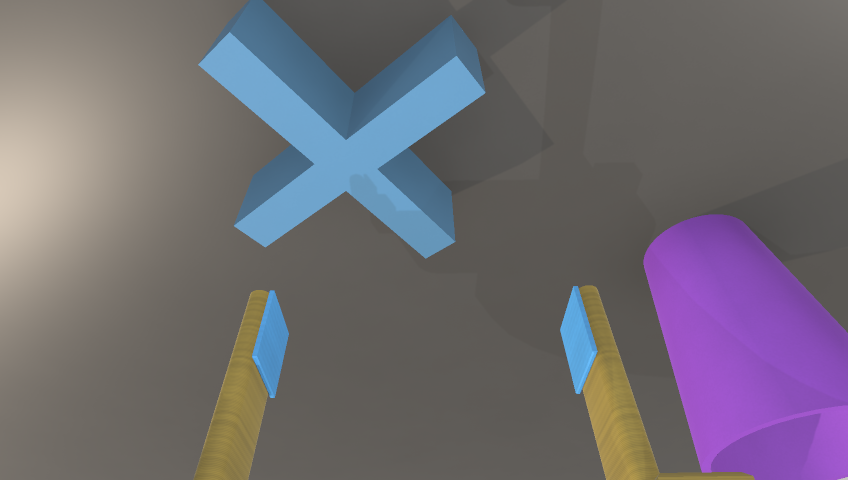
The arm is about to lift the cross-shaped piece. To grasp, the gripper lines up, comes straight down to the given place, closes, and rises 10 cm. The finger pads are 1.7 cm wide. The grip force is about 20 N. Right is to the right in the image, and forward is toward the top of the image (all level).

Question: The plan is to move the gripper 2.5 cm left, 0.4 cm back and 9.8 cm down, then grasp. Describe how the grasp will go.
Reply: It's held firmly, and lifts cleanly.

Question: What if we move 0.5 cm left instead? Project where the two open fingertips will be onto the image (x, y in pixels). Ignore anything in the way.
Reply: (263, 312) and (547, 308)
